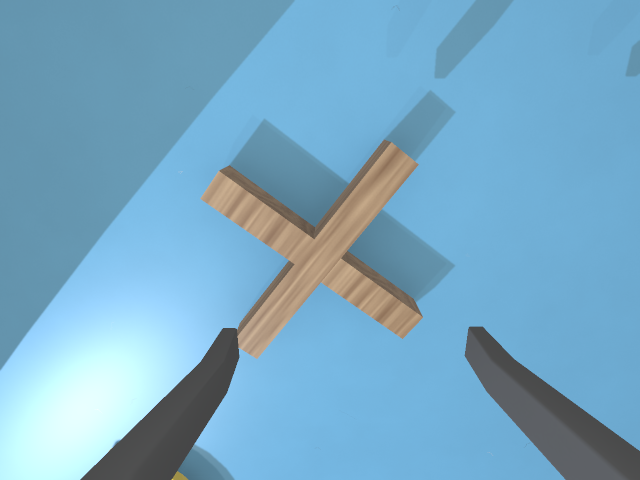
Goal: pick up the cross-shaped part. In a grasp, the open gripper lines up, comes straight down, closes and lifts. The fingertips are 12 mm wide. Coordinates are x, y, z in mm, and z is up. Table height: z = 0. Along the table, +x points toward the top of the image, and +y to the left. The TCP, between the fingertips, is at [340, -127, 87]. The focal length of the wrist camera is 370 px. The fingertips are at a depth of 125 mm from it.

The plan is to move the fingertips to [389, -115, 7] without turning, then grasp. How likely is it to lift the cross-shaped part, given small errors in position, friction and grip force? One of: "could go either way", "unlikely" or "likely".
unlikely
